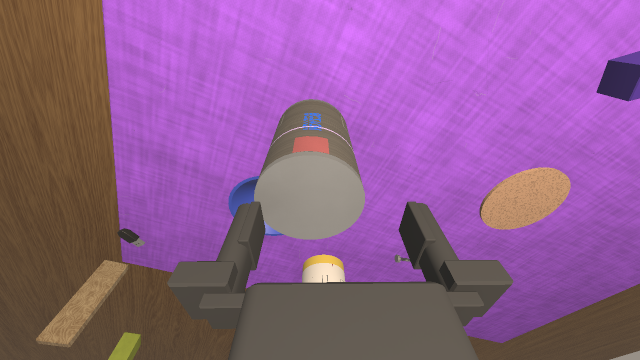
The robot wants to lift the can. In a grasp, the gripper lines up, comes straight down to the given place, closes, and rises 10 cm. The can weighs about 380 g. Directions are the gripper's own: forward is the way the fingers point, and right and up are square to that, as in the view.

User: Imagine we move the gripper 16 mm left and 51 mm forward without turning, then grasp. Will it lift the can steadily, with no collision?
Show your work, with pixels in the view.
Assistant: Open fingertips: [255, 171] and [363, 171]
Their height above the table: 72 mm
Way in: clear.
The fingers overlap it by 38 mm from their tips.
Width at the pads: 73 mm
Once gripped, the pads press on it head-on.
Weight: about 380 g
Center of mass: [311, 161], 1 mm horizontally from the middle of where it's gripped
The pads can hold that.
Answer: Yes.

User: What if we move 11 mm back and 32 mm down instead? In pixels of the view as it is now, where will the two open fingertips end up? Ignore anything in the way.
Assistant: [266, 261] and [396, 261]

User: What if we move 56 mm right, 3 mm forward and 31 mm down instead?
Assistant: [348, 244] and [468, 243]

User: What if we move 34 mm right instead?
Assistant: [317, 216] and [455, 216]

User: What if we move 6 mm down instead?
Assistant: [264, 223] and [400, 222]
